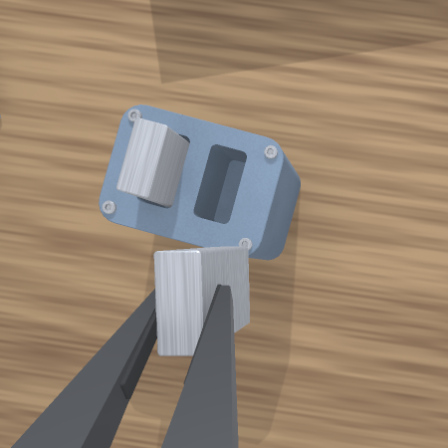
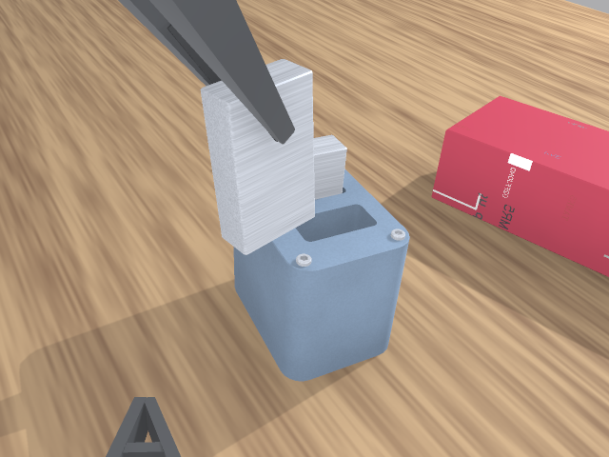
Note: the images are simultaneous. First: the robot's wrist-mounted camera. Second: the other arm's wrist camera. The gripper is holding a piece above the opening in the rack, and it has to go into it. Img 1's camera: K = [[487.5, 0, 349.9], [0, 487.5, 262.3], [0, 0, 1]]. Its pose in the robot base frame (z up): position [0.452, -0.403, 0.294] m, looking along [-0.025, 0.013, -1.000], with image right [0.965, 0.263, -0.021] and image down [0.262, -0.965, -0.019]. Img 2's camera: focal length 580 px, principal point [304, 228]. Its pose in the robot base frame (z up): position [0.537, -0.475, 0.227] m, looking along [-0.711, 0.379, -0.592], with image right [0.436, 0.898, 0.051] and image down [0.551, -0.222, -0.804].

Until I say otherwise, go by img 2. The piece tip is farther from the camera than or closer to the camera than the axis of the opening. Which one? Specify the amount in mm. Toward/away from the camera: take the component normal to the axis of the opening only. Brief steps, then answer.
Img 2: tip at [269, 226], opening at [334, 222]
Img 1: tip at [232, 285], opening at [220, 184]
Let g be the gap along the axis, d the offset away from img 2's camera, and s the offset to the right in img 2
s ≈ -21.1 mm
In img 2 it looks -3.3 mm out along the axis: 0.81 g + 0.58 d + 0.04 s = -3.3
In img 1 it looks -21.2 mm out along the axis: 0.32 g + 0.93 d - 0.18 s = -21.2
Solving: g = 21.5 mm, d = -34.3 mm
Answer: 34.3 mm closer
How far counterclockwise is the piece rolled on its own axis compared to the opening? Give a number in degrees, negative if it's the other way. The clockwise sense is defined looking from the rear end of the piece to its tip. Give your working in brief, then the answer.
Across its tip, its midline runs from [232, 246] to [303, 208]
Matched to the opening, that would run from [226, 240] to [309, 214]
So it's rolled about 16° counterclockwise
Answer: 16
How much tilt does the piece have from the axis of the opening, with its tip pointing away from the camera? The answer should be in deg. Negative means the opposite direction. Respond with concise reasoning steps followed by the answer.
If it were straight, the piece would be seen about 54° from end-on
It's seen about 52° from end-on
Its rear end leans 54 - 52 = 2° closer to the camera, so its tip points farther from the camera
Answer: 2
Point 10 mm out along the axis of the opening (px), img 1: [212, 179]
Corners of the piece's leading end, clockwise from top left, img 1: [213, 246], [248, 246], [250, 323], [216, 323]
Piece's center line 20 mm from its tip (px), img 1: [213, 291]
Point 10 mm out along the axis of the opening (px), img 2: [336, 199]
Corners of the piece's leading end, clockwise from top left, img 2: [220, 237], [290, 200], [316, 216], [245, 256]
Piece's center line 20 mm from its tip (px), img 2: [264, 169]
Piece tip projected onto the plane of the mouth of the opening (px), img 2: [268, 280]
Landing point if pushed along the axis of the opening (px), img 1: [246, 283]
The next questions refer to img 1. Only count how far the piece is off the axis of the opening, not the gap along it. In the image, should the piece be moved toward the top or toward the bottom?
Top
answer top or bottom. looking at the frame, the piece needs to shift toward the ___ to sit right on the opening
top
